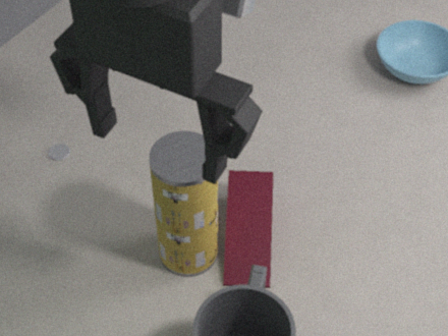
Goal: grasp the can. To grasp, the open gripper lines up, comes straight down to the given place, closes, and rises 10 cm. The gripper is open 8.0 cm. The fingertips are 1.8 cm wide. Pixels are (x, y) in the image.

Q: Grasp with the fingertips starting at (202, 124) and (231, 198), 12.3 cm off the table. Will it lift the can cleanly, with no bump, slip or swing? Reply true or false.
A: false
